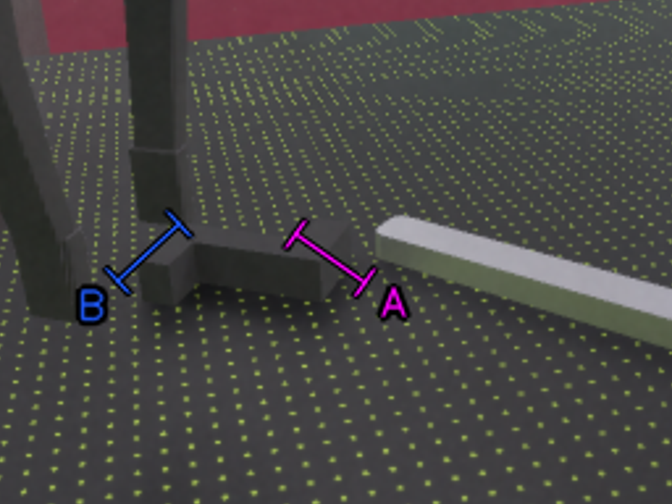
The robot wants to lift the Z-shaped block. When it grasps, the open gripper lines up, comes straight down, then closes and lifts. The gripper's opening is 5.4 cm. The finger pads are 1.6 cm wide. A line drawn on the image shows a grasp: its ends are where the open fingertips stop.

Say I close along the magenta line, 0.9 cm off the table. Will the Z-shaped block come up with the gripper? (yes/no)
yes
